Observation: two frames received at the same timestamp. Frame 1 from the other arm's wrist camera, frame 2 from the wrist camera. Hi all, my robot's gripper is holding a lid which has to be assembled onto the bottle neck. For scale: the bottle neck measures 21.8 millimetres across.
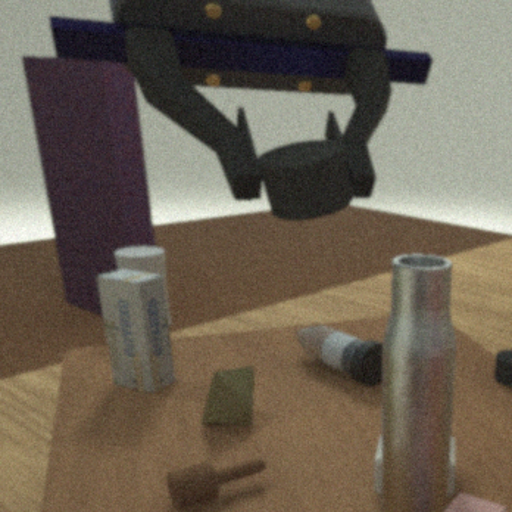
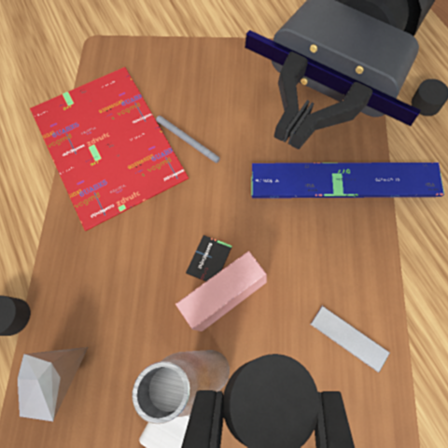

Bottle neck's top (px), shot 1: [422, 261]
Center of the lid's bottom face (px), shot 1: [312, 204]
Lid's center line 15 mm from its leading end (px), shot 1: [301, 158]
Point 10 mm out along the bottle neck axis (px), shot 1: [423, 233]
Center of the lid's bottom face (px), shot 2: [262, 401]
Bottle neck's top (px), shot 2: [160, 392]
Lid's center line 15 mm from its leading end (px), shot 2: [274, 402]
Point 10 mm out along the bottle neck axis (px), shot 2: [152, 395]
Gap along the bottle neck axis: 21.0 mm
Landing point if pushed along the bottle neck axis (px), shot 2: [263, 393]
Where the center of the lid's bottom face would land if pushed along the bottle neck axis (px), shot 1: [314, 268]
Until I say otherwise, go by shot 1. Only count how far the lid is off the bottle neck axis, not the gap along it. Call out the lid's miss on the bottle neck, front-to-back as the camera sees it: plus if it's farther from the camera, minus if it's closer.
-12.8 mm
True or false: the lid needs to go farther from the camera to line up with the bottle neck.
True
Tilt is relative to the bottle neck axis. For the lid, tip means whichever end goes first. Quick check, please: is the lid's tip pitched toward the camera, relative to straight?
No
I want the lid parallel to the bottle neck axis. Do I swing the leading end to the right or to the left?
Left
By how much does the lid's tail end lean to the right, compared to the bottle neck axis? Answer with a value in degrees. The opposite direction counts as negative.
-11
